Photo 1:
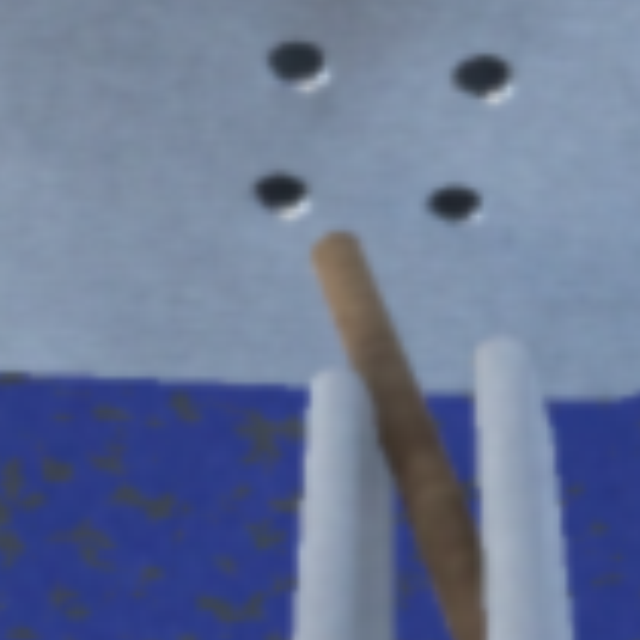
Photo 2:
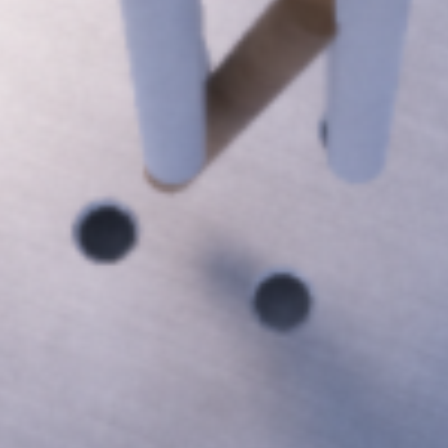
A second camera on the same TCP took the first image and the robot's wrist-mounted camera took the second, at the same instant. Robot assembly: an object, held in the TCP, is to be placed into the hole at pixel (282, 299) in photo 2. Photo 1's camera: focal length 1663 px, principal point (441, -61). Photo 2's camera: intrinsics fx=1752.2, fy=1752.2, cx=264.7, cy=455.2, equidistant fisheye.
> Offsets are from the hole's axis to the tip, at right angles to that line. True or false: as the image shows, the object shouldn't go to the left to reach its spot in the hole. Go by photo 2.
True
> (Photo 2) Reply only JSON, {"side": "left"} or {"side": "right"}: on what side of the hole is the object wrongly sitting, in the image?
{"side": "left"}
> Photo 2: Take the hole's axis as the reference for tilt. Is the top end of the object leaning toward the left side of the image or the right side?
Right side
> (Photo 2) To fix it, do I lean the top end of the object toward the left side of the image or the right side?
Left side
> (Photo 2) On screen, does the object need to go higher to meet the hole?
No
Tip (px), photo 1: (335, 250)
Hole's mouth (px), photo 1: (454, 208)
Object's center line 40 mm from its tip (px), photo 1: (466, 583)
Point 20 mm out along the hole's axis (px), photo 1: (466, 355)
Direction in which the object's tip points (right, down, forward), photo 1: [-0.32, -0.54, 0.78]
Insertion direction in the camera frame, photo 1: [-0.05, -0.62, 0.78]
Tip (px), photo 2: (169, 167)
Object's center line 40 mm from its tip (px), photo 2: (291, 32)
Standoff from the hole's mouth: 12.2 mm
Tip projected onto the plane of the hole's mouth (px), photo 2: (175, 199)
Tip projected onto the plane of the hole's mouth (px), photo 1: (334, 163)
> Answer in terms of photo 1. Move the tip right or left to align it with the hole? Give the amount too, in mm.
Right, 12.8 mm
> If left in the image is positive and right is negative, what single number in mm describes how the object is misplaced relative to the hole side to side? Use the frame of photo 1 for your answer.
+12.8 mm
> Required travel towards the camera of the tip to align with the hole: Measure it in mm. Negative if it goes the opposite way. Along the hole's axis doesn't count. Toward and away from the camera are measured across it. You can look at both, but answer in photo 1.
-7.9
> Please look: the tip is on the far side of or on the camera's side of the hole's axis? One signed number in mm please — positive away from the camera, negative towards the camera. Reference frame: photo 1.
-7.9
